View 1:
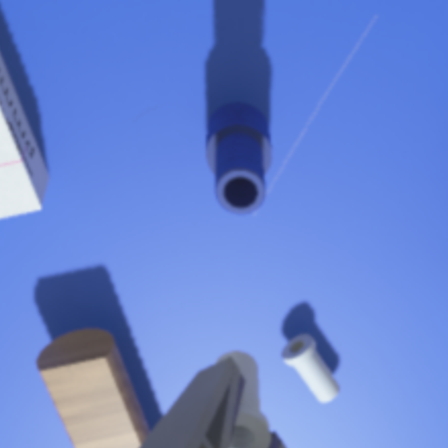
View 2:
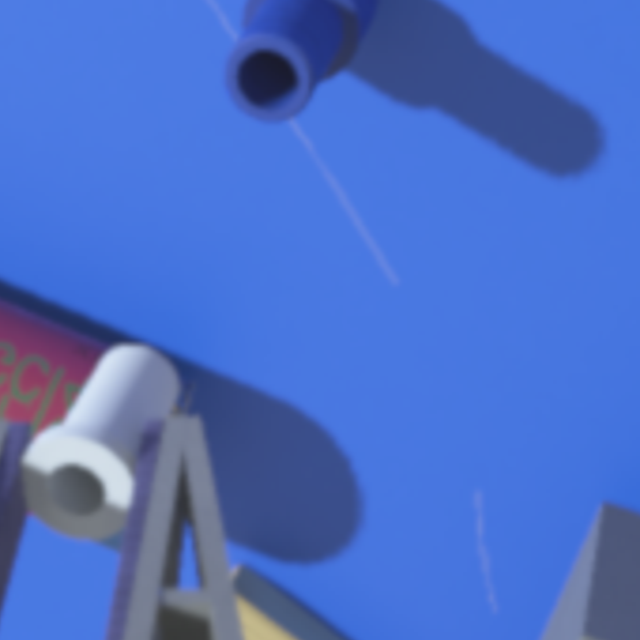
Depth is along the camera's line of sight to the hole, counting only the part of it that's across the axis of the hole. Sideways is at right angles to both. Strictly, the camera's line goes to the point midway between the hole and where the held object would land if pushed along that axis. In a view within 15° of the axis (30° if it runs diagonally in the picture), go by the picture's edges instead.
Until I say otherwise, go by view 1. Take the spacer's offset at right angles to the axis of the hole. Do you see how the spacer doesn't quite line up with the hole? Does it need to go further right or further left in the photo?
It needs to go further right.

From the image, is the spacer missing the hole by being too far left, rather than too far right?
Yes

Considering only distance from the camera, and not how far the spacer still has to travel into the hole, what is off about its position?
It is too close to the camera

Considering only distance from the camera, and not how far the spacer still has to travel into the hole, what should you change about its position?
Move it farther from the camera

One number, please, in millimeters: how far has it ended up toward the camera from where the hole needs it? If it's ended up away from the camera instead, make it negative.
+4.4 mm
